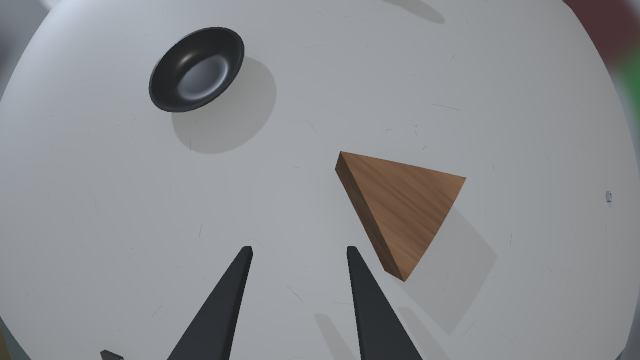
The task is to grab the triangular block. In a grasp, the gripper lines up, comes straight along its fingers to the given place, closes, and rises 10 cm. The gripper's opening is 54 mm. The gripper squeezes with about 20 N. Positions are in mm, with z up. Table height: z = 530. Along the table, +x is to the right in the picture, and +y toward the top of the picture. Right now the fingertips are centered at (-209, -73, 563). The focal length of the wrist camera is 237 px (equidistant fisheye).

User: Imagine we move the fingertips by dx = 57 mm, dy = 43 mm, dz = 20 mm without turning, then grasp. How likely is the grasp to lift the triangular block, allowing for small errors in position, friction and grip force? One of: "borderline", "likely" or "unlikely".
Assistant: unlikely

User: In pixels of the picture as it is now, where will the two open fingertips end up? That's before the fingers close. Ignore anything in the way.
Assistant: (357, 169) and (450, 169)

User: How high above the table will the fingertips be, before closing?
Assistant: 53 mm
